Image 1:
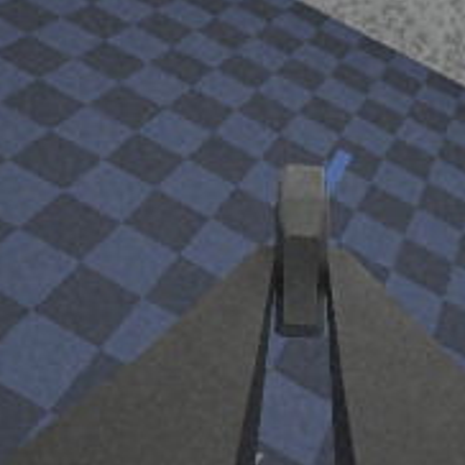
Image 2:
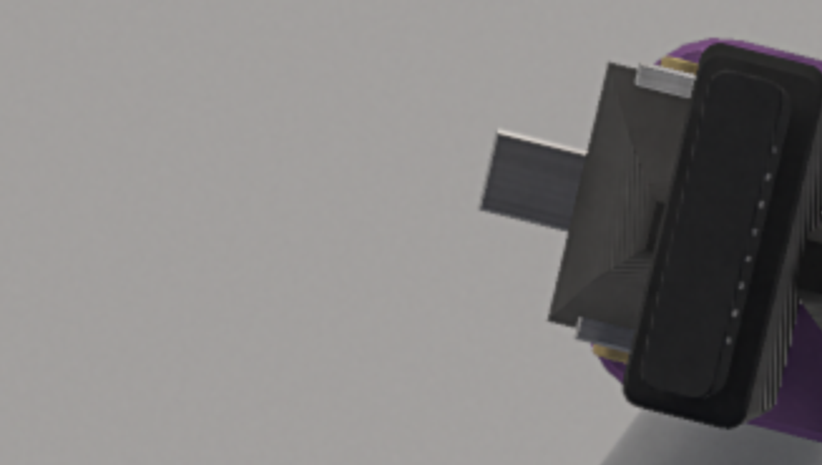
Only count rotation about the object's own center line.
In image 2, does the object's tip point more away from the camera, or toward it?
toward
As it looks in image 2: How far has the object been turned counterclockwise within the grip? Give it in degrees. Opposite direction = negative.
0.0
